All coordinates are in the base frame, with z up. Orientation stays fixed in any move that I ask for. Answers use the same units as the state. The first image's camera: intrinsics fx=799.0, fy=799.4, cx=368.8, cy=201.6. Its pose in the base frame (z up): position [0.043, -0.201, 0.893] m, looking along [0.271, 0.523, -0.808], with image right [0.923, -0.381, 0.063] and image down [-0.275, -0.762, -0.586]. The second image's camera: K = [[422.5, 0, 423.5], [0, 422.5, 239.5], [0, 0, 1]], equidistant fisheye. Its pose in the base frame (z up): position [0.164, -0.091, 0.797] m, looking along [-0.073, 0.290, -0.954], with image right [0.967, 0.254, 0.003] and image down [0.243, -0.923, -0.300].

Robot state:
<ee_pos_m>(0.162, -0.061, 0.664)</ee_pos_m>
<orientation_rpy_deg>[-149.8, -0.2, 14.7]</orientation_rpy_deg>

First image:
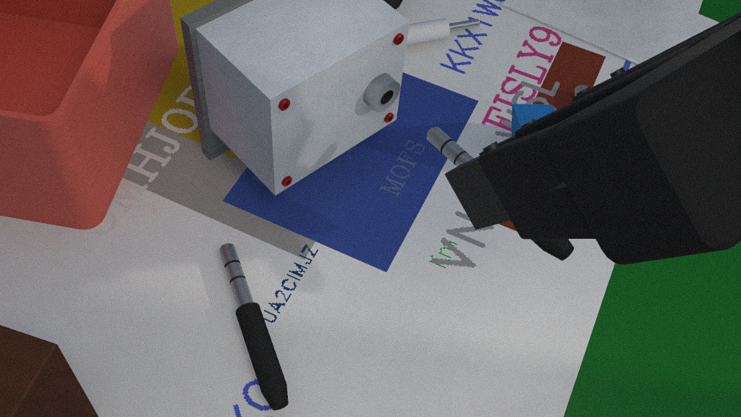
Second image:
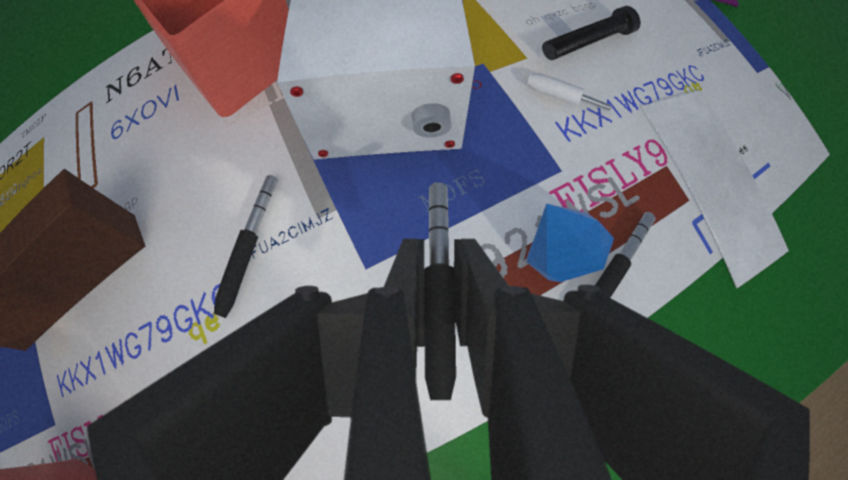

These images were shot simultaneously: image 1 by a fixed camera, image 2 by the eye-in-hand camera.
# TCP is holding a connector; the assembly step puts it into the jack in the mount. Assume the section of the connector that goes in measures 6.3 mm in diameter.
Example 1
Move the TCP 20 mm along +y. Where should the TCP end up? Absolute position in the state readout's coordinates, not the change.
(0.162, -0.041, 0.664)
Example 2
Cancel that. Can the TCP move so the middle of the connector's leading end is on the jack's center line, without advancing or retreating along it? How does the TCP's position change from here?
(0.000, 0.000, -0.002)
